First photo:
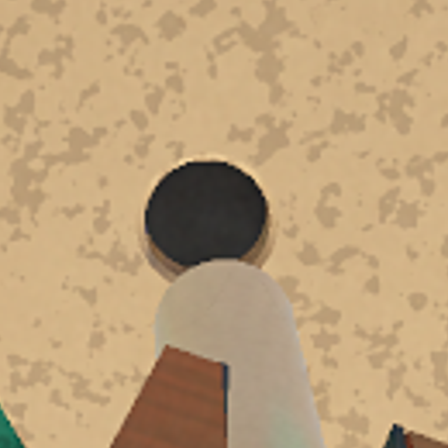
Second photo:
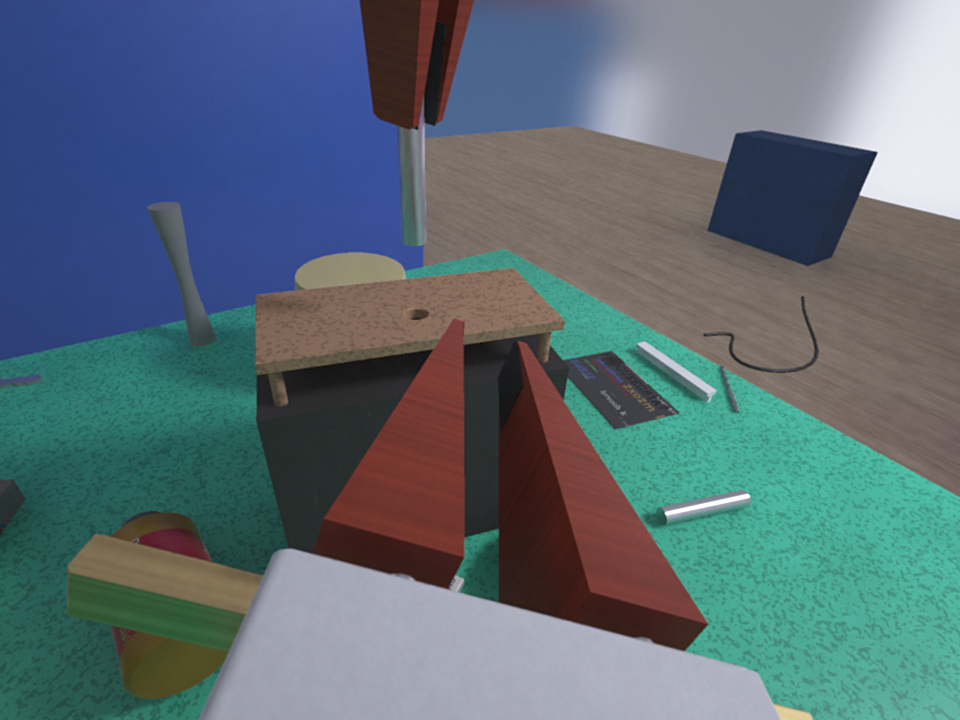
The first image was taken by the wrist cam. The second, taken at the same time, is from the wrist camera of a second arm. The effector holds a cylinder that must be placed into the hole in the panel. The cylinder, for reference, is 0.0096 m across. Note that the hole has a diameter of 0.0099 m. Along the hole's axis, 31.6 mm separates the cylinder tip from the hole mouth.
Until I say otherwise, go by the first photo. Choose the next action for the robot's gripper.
It's lined up and straight, so slide it straight in.
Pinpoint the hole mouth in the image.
[207, 223]
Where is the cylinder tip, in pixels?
[224, 328]
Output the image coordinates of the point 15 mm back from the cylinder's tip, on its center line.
[233, 389]
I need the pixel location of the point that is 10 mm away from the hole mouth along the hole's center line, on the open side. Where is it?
[212, 253]
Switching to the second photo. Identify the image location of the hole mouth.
[416, 313]
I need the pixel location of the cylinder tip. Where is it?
[414, 241]
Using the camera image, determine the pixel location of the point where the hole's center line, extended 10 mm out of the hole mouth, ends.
[415, 292]
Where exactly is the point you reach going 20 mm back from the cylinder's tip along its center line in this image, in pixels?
[412, 189]
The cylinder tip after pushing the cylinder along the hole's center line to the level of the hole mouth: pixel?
[416, 313]
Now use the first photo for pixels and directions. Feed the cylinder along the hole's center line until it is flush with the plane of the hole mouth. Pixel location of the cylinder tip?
[207, 223]
